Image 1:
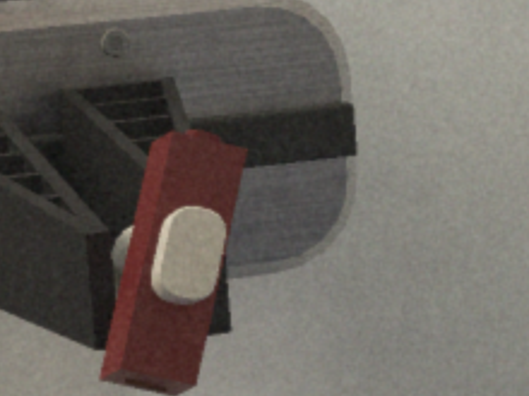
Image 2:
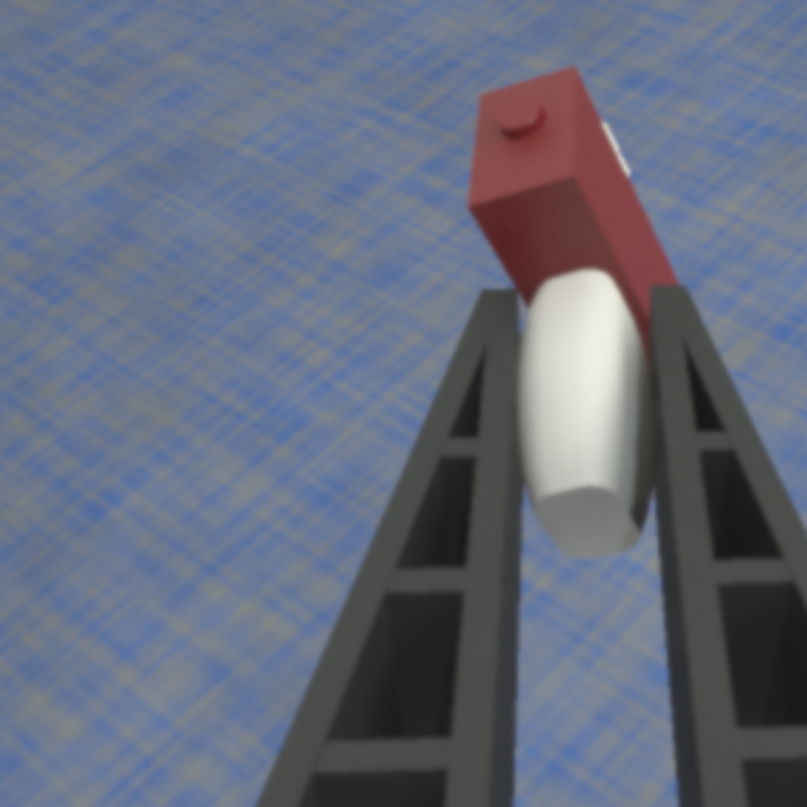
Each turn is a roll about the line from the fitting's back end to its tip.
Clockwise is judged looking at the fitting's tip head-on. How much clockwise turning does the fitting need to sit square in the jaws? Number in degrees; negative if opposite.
-20

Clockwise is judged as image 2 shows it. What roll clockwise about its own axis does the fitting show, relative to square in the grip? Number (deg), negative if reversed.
-20

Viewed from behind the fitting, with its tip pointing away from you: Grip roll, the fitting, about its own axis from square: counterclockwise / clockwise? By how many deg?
counterclockwise, 20°

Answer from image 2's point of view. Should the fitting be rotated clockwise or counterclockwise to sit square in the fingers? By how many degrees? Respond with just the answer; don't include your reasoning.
clockwise, 20°
